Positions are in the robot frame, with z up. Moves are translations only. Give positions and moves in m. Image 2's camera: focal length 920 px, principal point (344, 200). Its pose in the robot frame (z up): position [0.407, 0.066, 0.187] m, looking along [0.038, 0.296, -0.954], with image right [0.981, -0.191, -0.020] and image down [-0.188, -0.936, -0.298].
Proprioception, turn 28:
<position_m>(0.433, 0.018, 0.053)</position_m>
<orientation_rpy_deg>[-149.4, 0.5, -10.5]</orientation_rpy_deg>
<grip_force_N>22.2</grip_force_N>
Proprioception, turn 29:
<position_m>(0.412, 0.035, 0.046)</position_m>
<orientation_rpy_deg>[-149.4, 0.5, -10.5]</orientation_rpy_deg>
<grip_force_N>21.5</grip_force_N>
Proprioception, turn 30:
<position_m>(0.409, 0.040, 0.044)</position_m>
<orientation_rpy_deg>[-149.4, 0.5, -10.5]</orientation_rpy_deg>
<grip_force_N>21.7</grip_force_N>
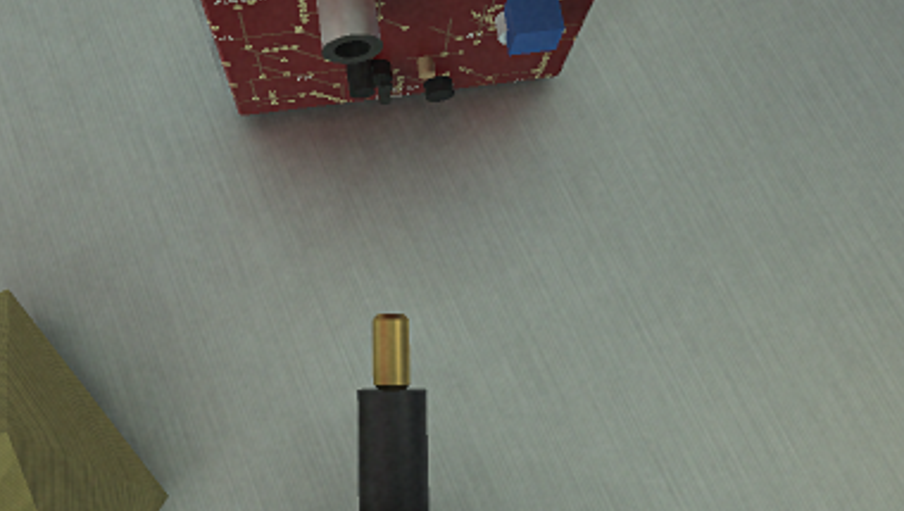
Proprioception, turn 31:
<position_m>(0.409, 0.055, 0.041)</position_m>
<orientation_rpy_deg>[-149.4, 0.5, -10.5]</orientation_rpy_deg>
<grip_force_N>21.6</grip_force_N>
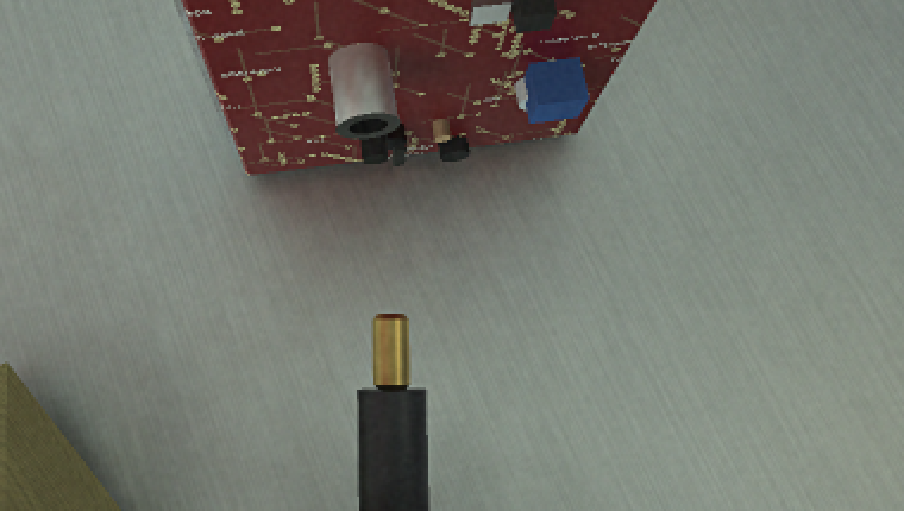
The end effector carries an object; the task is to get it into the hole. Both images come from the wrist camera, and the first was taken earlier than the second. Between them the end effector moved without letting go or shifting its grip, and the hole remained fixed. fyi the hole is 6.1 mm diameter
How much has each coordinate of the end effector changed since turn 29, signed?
(-0.003, 0.020, -0.005)
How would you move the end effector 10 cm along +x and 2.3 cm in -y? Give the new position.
(0.509, 0.032, 0.041)
